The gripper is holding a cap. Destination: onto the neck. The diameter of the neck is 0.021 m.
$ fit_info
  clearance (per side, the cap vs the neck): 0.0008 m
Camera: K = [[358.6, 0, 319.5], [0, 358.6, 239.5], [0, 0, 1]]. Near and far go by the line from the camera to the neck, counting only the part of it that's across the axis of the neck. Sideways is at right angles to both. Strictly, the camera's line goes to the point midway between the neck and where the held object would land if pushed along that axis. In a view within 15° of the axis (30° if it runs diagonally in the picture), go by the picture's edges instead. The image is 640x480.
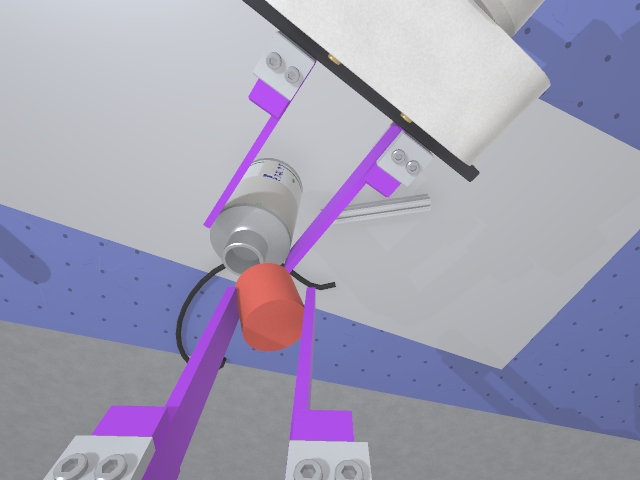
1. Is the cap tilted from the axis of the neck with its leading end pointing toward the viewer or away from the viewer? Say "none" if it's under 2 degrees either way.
Away
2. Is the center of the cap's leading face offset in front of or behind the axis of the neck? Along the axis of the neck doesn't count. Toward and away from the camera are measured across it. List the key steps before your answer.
Leading end at [264, 287], neck at [242, 261]
Gap along the axis ≈ 18.6 mm
Pushed straight on, it lands at [271, 261]
Its miss has a component of 7.9 px toward the viewer
Scale that way ≈ 1.57 px/mm
Offset = 7.9 / 1.57 = 5.0 mm
=> In front
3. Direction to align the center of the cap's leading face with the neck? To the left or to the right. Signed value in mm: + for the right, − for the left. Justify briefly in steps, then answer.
Leading end at [264, 287], neck at [242, 261]
Gap along the axis ≈ 18.6 mm
Pushed straight on, it lands at [271, 261]
Its miss has a component of 27.6 px to the right
Scale that way ≈ 2.05 px/mm
Offset = 27.6 / 2.05 = 13.5 mm
=> -13.5
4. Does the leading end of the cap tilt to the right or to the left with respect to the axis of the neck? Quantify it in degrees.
Left, 19 degrees
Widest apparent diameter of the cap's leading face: 59 px
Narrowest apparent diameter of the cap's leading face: 46 px
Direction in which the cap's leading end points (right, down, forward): [-0.31, -0.47, 0.82]
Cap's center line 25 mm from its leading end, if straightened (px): [252, 330]
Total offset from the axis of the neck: 14.4 mm
